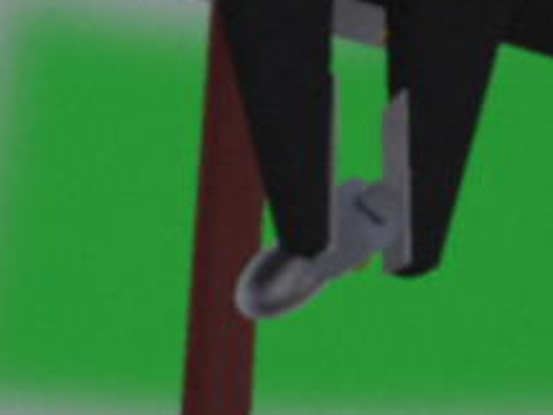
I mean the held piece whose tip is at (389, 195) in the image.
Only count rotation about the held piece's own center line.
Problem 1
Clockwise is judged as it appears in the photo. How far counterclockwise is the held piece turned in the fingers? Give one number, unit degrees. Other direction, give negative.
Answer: -29
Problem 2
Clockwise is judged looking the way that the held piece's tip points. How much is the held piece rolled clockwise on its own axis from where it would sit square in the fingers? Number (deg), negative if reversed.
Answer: -29
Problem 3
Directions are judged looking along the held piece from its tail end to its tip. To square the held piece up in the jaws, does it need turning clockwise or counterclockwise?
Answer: clockwise
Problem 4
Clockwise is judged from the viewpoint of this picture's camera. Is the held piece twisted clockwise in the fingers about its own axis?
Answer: yes
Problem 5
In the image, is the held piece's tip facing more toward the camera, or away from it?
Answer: toward
